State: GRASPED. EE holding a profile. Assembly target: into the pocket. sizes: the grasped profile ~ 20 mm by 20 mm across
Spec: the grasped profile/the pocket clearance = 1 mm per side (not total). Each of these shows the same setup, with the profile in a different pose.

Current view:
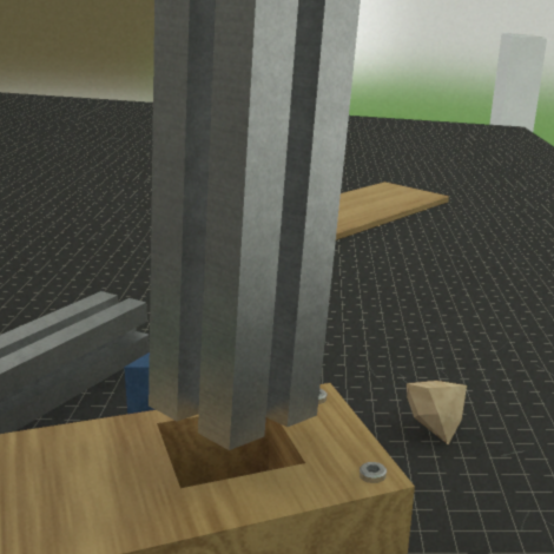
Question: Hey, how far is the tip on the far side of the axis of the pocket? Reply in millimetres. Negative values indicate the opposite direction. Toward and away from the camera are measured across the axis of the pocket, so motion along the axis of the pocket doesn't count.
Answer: -5.6
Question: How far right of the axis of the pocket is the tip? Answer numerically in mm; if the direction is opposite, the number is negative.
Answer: 1.1
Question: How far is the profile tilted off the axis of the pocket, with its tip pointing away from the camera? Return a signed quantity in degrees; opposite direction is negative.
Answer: -5

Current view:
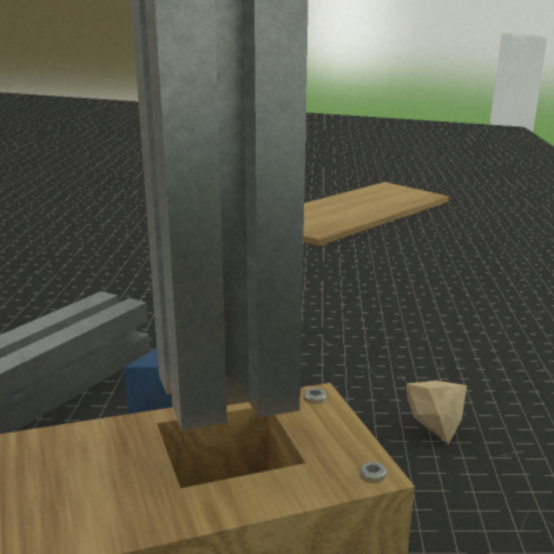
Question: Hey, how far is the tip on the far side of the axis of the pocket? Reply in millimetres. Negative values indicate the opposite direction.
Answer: 0.0
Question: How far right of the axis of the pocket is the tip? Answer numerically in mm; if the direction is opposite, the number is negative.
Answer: 0.0
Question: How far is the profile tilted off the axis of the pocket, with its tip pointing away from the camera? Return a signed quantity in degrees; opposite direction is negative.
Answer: 0

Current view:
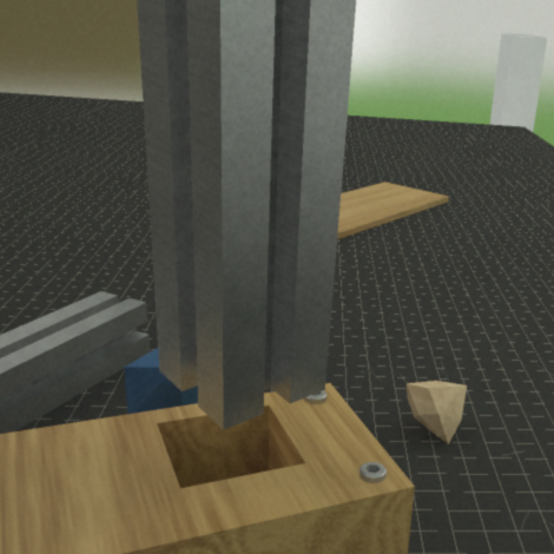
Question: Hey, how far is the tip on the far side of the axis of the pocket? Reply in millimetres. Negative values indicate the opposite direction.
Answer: -4.0
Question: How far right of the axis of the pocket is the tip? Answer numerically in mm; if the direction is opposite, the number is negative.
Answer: 2.6
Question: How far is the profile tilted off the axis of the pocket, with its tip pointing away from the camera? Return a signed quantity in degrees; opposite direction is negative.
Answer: 6

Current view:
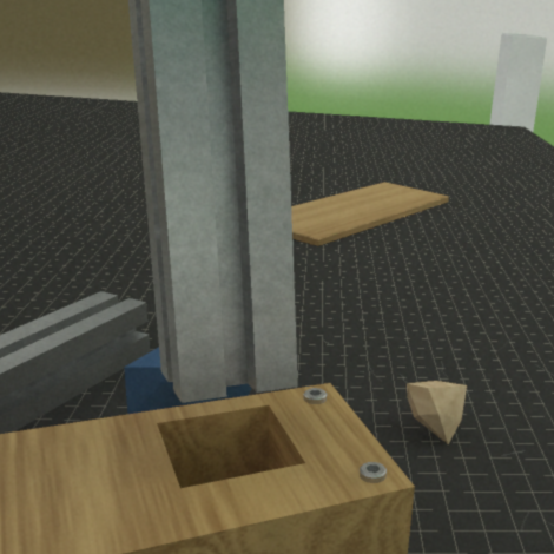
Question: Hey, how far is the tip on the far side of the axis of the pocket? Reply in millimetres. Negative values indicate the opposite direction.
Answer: 4.1
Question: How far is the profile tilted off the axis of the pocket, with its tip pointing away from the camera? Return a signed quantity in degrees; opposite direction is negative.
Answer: -11
